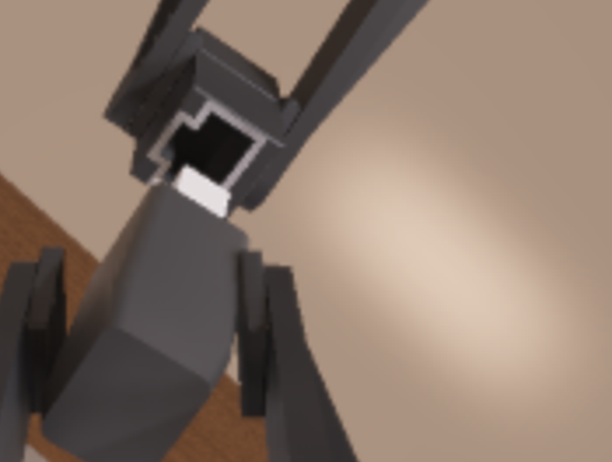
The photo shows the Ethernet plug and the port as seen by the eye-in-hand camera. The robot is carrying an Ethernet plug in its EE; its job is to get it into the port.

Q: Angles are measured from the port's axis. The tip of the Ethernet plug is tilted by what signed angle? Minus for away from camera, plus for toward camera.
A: -3°

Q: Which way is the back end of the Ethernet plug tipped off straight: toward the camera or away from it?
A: The back end is tipped toward the camera.

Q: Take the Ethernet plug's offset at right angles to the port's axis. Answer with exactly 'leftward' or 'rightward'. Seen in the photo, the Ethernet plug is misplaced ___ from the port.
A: leftward

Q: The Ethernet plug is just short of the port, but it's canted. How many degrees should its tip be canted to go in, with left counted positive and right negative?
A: +5°

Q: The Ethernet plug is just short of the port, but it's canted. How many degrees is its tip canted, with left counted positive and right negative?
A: -5°

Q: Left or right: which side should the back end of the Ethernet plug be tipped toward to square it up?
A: Right

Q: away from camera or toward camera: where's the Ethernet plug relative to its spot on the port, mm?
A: away from camera, 4 mm

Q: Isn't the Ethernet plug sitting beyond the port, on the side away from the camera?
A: Yes

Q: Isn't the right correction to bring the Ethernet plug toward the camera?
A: Yes
